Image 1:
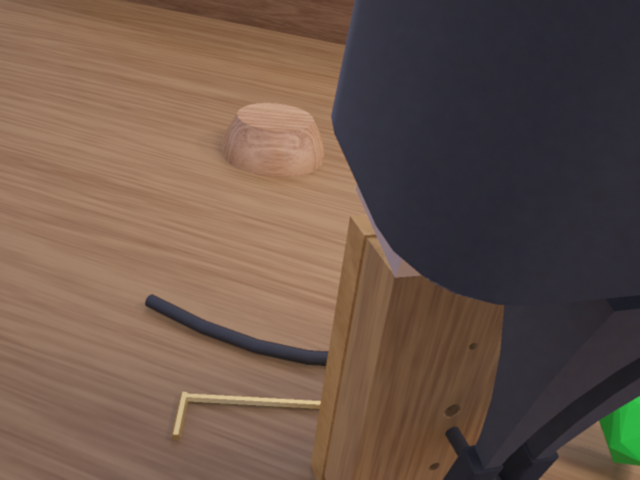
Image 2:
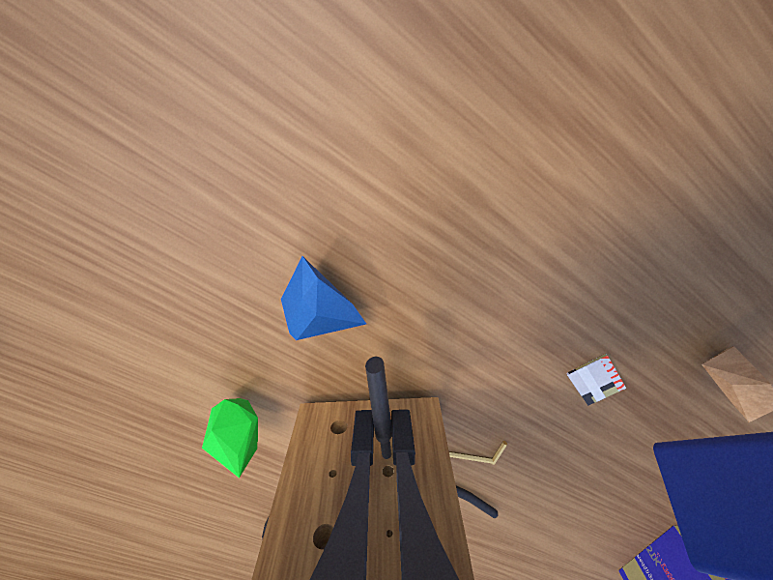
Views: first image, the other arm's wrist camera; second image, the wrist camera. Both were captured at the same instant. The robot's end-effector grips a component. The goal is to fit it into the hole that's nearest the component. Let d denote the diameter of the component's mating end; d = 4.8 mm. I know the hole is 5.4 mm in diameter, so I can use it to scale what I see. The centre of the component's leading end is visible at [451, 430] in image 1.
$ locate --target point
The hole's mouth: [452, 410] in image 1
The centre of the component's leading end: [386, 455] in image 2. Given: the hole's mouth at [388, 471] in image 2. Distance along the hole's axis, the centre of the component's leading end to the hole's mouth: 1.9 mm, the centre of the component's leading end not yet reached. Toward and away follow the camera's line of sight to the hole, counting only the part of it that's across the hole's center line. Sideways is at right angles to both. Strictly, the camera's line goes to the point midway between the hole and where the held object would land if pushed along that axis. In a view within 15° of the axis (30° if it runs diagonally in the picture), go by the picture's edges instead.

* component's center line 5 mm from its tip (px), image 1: [459, 444]
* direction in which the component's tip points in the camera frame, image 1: [-0.35, -0.62, 0.70]
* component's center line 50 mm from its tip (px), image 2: [375, 369]
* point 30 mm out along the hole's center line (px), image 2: [384, 427]
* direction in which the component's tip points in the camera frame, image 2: [0.10, 0.92, 0.37]
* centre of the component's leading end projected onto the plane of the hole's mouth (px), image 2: [387, 457]
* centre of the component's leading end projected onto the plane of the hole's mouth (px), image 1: [448, 426]
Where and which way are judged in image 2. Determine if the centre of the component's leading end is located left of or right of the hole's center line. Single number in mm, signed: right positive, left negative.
0.0
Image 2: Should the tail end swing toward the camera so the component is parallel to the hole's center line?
yes
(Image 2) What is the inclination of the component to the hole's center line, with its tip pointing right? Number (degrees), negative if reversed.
3
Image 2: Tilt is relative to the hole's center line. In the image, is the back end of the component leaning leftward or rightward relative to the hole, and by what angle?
Leftward, 3°
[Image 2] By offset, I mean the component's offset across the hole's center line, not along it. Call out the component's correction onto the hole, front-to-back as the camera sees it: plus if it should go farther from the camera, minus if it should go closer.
-7.0 mm
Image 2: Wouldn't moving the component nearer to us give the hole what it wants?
Yes
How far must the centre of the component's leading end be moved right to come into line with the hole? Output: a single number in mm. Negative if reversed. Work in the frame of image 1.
3.6
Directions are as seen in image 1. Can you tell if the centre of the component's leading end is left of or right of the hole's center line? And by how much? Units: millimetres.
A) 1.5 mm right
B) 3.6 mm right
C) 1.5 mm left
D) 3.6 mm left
D
